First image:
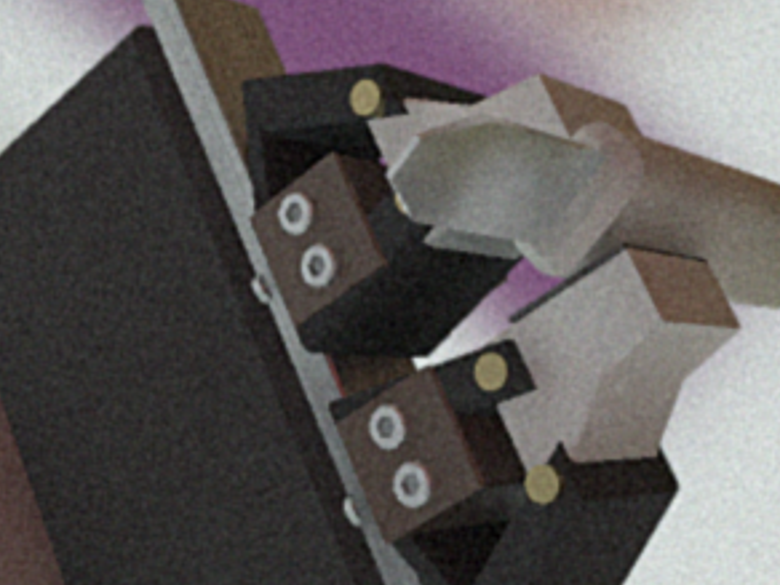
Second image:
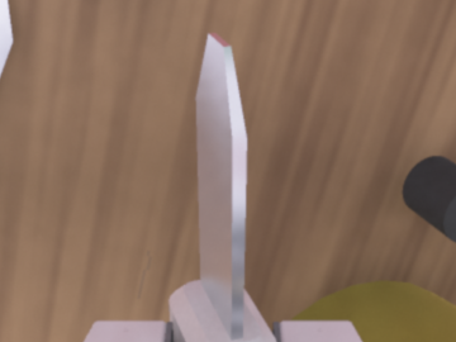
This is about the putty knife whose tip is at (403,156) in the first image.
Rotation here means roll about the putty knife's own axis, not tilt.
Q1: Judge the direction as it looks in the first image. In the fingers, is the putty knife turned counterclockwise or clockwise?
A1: Counterclockwise
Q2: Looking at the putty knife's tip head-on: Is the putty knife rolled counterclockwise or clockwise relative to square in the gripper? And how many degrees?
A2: 17.8° counterclockwise
